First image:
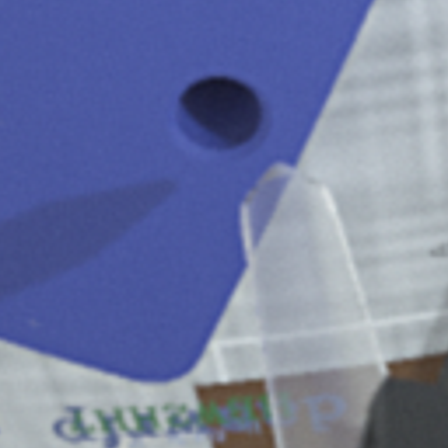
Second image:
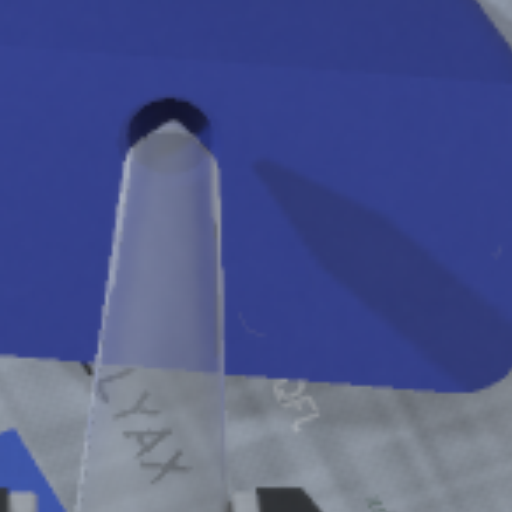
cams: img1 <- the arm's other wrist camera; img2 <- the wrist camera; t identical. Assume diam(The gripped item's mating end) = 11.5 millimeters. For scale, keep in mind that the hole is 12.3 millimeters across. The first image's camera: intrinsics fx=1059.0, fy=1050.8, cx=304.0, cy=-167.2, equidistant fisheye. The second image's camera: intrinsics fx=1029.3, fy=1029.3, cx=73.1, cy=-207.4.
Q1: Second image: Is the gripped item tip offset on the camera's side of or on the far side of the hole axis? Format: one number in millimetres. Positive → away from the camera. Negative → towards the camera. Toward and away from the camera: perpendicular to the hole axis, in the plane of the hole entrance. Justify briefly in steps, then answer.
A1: The second image: tip at [173, 131], hole at [170, 141]
The first image: tip at [278, 172], hole at [218, 118]
Let g be the gap along the axis, d the offset away from the second image's camera, and s the offset to the right in the second image
s ≈ 0.6 mm
In the second image it looks -1.3 mm out along the axis: 0.55 g + 0.83 d = -1.3
In the first image it looks 8.2 mm across the axis (right is positive): -0.99 d - 0.16 s = 8.2
Solving: g = 10.3 mm, d = -8.4 mm
=> -8.4
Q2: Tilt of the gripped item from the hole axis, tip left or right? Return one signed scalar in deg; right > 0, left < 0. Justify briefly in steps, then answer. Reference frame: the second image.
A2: Tip at [173, 131]
50 mm back along its center line: [155, 441]
If it were straight, that would be at [202, 475]
The difference has a component of 43.5 px left
At about 12.09 px/mm, that's 43.5 / 12.09 = 3.6 mm
Its tail end leans asin(3.6 / 50) = 4° that way, so its tip points right
=> 4
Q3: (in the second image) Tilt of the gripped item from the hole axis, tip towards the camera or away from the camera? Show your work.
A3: If it were straight, the gripped item would be seen about 33° from end-on
It's seen about 29° from end-on
Its tail end leans 33 - 29 = 4° towards the camera, so its tip points away from the camera
=> Away
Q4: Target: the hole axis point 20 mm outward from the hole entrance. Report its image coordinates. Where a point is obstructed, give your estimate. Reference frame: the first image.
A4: [215, 199]
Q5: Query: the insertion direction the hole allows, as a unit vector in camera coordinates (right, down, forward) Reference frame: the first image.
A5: [-0.05, -0.26, 0.96]
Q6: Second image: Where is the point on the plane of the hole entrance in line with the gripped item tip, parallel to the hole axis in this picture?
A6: [170, 88]
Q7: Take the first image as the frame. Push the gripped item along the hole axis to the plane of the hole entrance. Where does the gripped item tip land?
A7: [276, 132]
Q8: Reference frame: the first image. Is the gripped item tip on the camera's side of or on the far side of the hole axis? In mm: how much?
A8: 2.3 mm to the far side
